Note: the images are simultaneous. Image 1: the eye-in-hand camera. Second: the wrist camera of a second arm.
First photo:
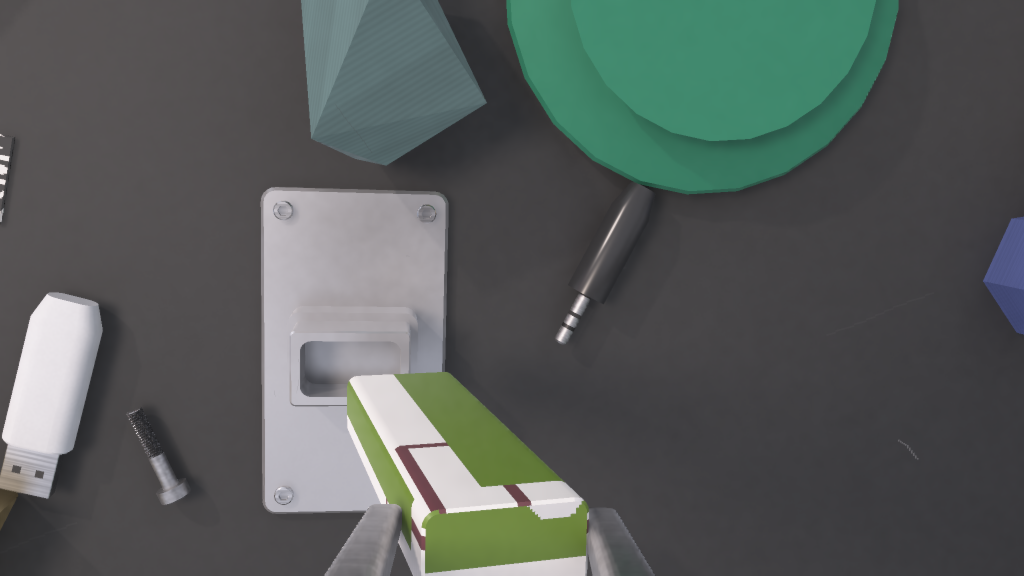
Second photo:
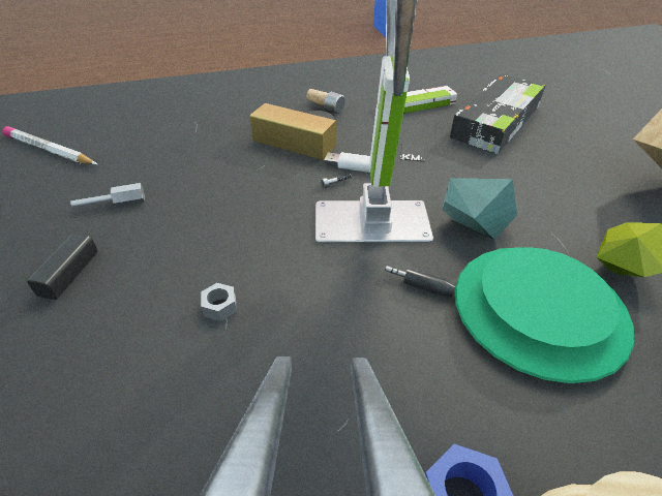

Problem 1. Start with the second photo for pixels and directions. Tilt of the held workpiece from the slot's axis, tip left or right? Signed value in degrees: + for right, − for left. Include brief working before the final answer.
Tip at (379, 174)
50 mm back along its center line: (389, 109)
If it were straight, that would be at (386, 101)
The difference has a component of 3.5 px right
At about 1.8 px/mm, that's 3.5 / 1.8 = 1.9 mm
Its rear end leans asin(1.9 / 50) = 2° that way, so its tip points left
Final answer: -2
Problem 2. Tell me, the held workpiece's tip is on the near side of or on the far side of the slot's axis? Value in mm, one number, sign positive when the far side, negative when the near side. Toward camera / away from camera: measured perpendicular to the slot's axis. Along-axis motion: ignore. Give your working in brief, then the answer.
The second photo: tip at (379, 174), slot at (377, 194)
The first photo: tip at (401, 402), slot at (350, 369)
Let g be the gap along the axis, d the offset away from the second photo's camera, and s the offset to the right in the second photo
s ≈ 0.4 mm
In the second photo it looks 12.7 mm out along the axis: 0.8 g + 0.6 d = 12.7
In the first photo it looks 11.2 mm across the axis (right is positive): -1.0 d - 0.02 s = 11.2
Solving: g = 24.3 mm, d = -11.2 mm
Final answer: -11.2
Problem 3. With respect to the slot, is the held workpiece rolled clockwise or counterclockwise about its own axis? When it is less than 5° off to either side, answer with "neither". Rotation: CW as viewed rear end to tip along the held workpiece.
neither
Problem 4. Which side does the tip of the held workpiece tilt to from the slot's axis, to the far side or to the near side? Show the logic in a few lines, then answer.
If it were straight, the held workpiece would be seen about 56° from end-on
It's seen about 46° from end-on
Its rear end leans 56 - 46 = 10° to the near side, so its tip points to the far side
Final answer: far side
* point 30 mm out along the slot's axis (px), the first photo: (343, 404)
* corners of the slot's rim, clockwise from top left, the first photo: (299, 341), (400, 341), (400, 396), (299, 397)
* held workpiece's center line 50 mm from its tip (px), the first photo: (459, 484)
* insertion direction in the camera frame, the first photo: [-0.13, -0.14, 0.98]
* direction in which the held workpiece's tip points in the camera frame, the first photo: [-0.29, -0.13, 0.95]
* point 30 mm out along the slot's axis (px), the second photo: (380, 157)
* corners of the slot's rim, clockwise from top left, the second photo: (366, 184), (384, 184), (388, 204), (369, 204)
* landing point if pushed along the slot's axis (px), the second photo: (376, 204)
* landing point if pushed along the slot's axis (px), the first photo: (399, 374)
